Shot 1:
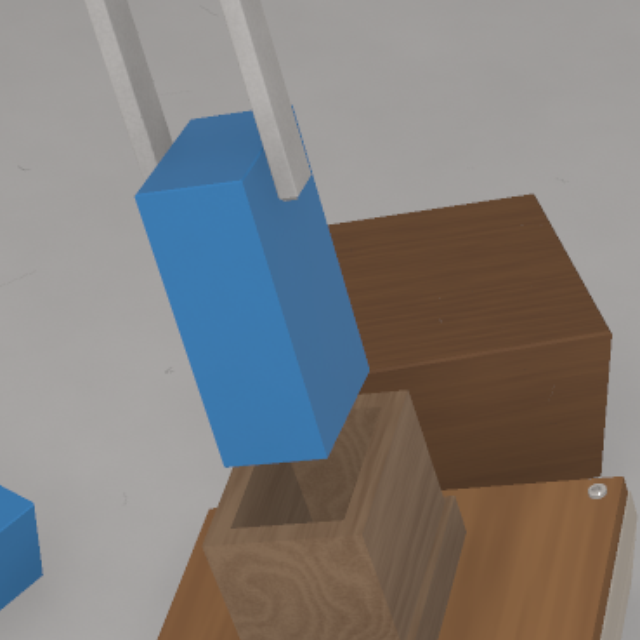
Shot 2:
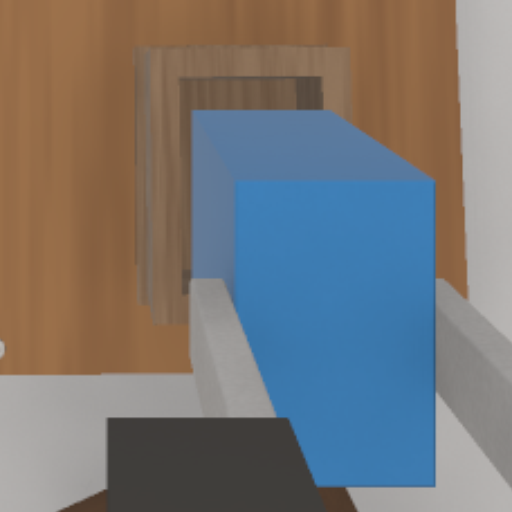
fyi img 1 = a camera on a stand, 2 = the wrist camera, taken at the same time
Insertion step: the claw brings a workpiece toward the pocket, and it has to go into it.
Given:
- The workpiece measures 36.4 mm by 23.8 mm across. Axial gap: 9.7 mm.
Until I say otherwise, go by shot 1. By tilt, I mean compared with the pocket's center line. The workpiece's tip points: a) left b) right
a
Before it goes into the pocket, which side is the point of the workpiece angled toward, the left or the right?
It's angled toward the left.
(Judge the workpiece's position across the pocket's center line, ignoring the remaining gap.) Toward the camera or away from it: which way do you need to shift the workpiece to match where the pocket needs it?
Toward
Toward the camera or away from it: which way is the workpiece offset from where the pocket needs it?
Away
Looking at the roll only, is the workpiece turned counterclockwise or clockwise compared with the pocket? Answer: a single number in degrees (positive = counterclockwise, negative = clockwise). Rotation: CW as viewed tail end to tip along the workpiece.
0
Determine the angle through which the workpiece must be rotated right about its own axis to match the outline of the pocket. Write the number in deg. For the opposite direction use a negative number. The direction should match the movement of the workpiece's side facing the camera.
0
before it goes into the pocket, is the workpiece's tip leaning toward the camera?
yes
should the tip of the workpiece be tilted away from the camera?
yes
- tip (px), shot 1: [299, 419]
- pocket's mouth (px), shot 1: [307, 466]
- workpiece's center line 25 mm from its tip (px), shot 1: [268, 320]
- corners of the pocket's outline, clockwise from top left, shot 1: [273, 416], [381, 406], [344, 520], [230, 528]
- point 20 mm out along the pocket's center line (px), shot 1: [281, 395]
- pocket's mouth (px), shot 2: [253, 184]
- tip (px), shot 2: [261, 215]
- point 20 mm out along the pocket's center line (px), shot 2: [267, 192]
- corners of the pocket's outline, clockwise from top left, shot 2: [178, 77], [322, 76], [328, 293], [182, 294]
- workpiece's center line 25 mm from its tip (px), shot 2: [283, 250]
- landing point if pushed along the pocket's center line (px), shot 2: [254, 210]
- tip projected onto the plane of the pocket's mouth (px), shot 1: [311, 453]
